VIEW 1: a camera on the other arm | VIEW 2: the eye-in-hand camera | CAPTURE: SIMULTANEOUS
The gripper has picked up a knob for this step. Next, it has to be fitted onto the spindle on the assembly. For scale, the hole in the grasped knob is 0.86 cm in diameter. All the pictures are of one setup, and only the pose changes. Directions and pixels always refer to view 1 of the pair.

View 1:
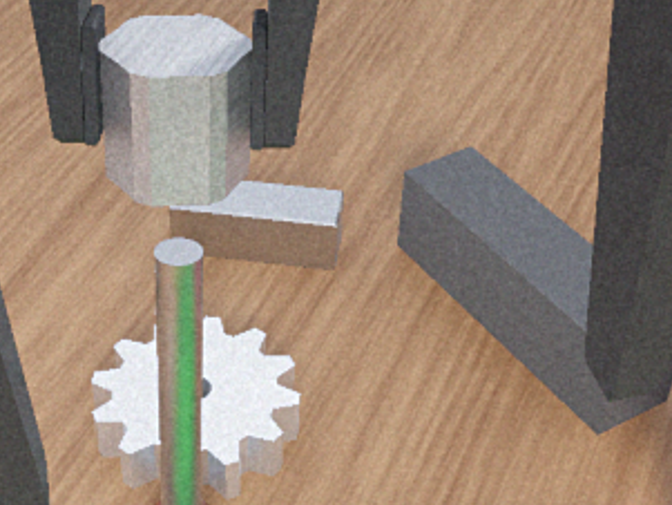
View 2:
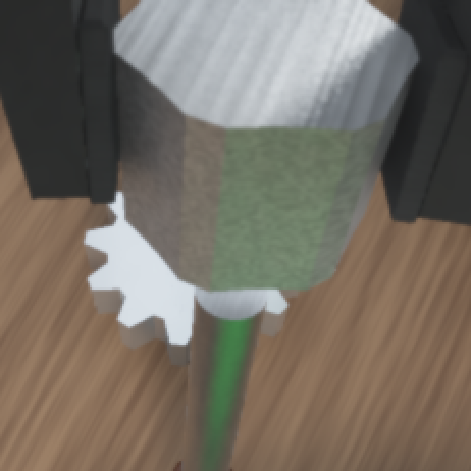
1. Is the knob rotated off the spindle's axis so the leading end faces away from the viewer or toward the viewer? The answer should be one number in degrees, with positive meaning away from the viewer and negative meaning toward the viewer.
0
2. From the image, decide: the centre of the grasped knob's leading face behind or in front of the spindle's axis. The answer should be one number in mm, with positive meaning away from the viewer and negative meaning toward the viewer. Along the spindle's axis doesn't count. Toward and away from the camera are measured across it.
0.0
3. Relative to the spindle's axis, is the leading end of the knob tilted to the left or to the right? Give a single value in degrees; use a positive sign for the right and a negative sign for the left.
0
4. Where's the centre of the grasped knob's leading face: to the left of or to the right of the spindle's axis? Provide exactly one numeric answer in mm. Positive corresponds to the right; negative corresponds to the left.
0.0
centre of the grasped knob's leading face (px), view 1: (177, 171)
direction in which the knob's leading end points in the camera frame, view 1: [-0.02, 0.78, 0.63]

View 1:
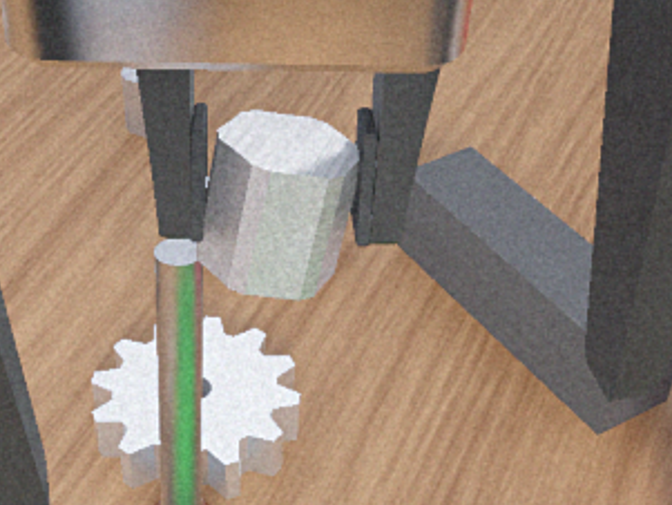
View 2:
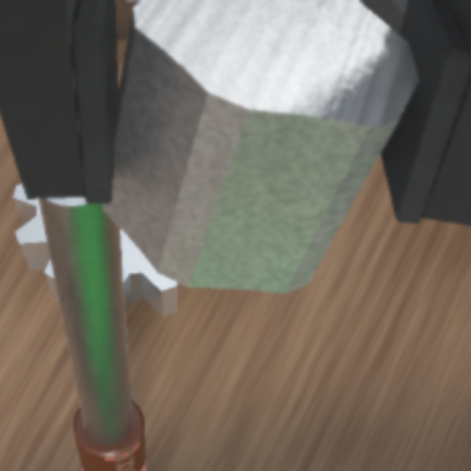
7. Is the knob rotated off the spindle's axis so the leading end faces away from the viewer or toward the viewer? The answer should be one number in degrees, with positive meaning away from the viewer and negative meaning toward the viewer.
-4
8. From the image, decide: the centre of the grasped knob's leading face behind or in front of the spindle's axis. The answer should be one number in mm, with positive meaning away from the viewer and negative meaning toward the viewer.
-6.2
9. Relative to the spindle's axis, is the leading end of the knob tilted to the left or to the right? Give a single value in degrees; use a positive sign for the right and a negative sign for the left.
-9
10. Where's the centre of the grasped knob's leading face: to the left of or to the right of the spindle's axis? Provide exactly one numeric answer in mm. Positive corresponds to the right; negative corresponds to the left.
14.4
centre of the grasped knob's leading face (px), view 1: (264, 263)
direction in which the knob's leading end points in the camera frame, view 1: [-0.18, 0.81, 0.56]

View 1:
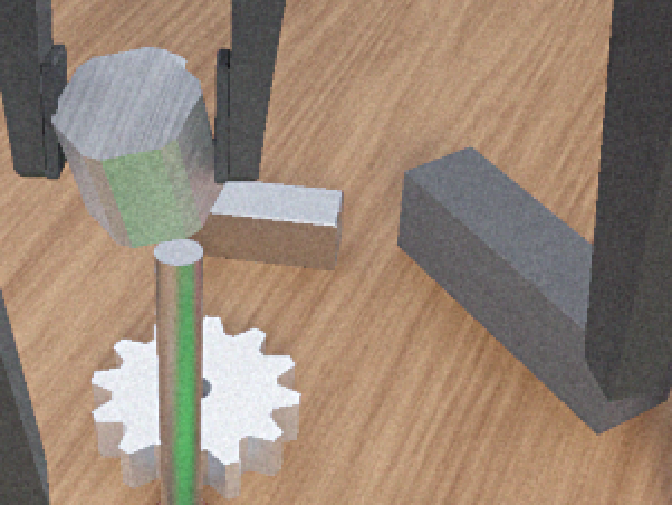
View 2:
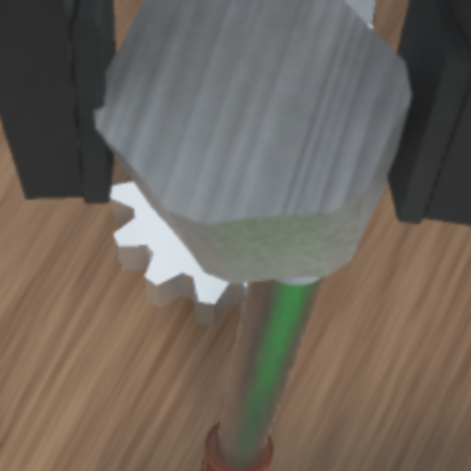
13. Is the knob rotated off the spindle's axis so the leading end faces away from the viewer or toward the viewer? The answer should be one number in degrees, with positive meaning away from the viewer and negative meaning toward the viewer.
19
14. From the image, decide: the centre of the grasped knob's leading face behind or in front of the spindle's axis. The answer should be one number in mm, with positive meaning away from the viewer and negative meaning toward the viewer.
2.5
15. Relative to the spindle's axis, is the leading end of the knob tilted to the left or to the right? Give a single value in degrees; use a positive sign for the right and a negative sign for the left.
11
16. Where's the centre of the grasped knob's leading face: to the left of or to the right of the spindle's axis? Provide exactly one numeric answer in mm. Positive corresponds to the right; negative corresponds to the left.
-3.6
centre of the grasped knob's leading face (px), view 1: (155, 193)
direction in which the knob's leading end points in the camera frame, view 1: [0.15, 0.52, 0.84]

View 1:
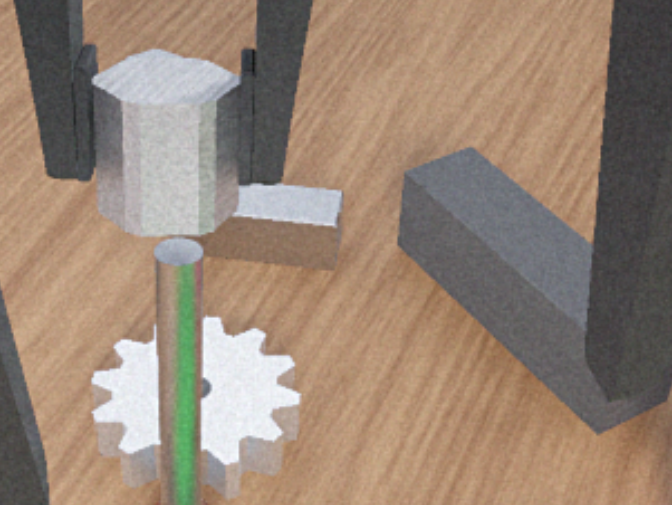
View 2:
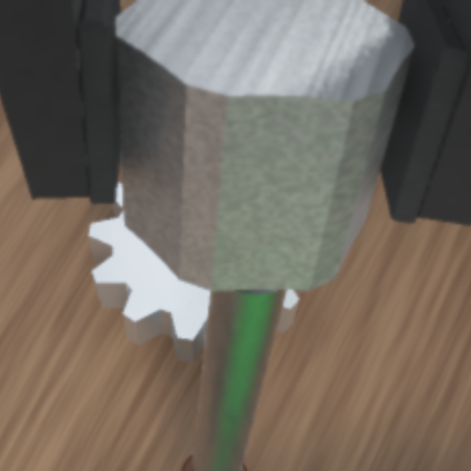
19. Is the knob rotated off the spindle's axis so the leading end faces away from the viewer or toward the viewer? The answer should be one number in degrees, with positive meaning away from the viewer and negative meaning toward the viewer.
-7
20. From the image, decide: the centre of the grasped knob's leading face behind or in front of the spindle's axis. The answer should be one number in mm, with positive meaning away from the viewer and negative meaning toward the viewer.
0.0
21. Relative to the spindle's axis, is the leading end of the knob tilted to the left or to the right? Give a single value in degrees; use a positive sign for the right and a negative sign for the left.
0
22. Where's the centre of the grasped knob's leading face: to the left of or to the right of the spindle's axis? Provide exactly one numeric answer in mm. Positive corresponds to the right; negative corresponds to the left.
-1.6
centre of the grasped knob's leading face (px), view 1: (168, 208)
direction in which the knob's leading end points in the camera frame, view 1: [-0.02, 0.85, 0.53]
